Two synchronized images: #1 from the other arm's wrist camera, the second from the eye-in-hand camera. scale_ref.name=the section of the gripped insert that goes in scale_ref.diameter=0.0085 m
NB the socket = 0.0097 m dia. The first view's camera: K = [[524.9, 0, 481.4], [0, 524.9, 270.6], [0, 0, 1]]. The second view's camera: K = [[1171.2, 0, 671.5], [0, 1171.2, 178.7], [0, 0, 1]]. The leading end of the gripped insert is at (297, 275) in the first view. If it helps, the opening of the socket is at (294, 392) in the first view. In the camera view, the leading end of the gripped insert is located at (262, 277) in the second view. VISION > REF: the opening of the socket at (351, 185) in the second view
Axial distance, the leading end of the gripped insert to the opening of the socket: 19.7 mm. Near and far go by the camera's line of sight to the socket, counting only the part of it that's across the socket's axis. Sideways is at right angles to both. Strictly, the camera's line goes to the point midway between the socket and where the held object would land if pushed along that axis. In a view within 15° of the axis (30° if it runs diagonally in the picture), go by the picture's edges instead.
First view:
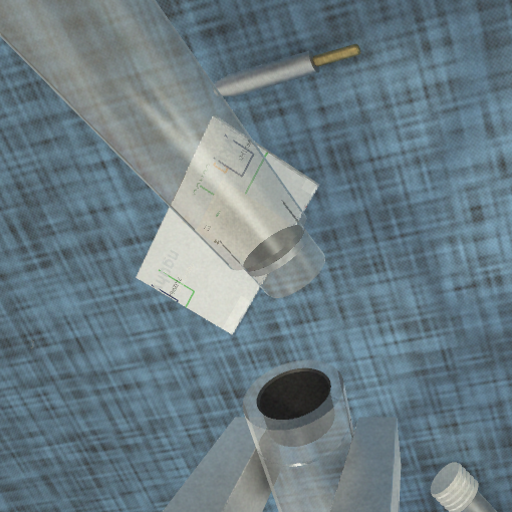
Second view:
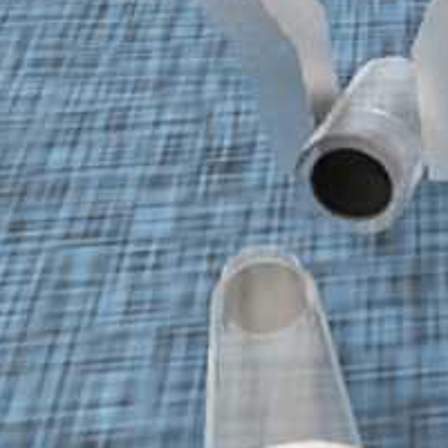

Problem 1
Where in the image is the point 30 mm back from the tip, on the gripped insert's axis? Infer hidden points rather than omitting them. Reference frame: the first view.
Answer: (108, 48)

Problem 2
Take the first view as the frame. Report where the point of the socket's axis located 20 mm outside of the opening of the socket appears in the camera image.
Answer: (262, 276)

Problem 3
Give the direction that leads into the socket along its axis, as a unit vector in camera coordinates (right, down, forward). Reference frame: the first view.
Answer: [0.01, 0.85, 0.53]

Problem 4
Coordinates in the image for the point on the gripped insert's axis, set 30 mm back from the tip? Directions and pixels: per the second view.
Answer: (281, 433)

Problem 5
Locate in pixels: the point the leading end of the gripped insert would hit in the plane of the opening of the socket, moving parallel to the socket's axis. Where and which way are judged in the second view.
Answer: (319, 188)

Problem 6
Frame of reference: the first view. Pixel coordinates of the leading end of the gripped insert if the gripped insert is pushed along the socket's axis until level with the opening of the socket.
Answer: (323, 389)

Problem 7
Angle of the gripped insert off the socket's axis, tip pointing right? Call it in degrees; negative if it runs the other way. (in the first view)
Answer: 23

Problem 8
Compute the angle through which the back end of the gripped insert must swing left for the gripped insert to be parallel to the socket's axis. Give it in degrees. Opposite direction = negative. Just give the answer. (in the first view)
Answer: -23

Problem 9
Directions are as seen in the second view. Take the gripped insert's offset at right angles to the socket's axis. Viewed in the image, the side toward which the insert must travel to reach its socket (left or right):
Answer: Right

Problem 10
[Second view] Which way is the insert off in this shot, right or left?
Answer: It's off to the left.
